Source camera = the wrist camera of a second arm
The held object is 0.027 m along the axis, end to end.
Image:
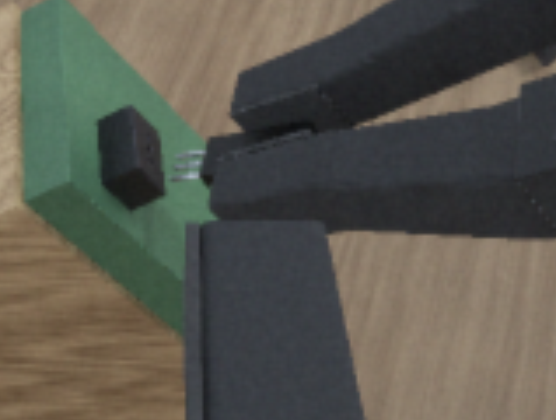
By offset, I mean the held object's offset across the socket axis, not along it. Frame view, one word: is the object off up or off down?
down
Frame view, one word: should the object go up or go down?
up
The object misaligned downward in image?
Yes
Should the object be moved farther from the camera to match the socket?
No
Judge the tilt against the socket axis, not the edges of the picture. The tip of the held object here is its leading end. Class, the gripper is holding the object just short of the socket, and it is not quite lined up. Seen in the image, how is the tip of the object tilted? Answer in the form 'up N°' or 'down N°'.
up 13°
